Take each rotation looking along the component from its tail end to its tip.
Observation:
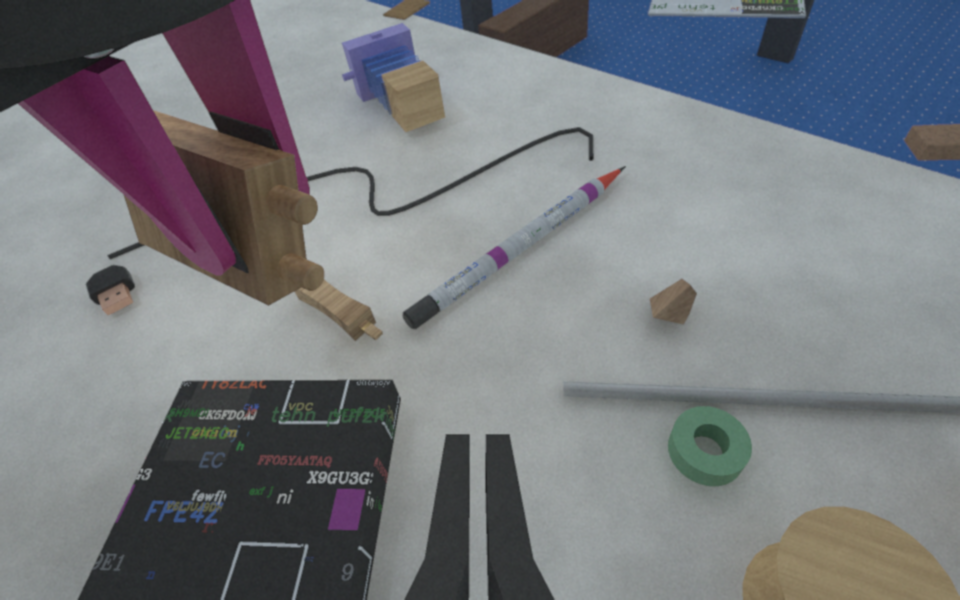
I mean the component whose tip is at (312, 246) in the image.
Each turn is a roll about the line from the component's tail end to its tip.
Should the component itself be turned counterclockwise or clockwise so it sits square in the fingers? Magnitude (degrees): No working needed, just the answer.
clockwise, 19.2°
